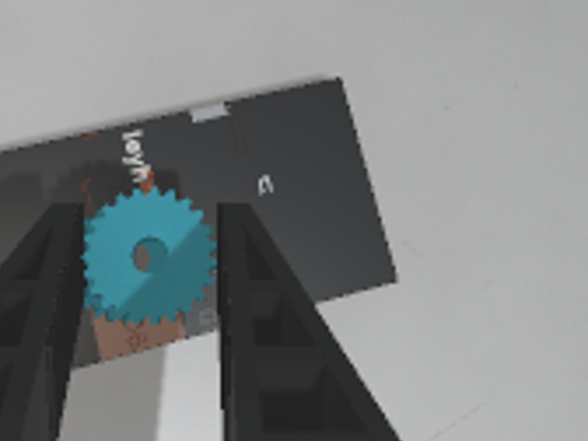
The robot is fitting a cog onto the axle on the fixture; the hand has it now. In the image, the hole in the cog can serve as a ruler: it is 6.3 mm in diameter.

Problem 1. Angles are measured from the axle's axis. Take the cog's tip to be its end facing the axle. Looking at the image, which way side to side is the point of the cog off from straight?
Right
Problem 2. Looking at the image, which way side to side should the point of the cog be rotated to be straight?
Left
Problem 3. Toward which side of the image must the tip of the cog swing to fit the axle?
Left
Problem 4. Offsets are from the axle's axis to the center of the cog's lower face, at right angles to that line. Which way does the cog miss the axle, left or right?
right
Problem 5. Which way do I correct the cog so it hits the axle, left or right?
left
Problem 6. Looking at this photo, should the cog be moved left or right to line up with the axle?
It should be moved left.
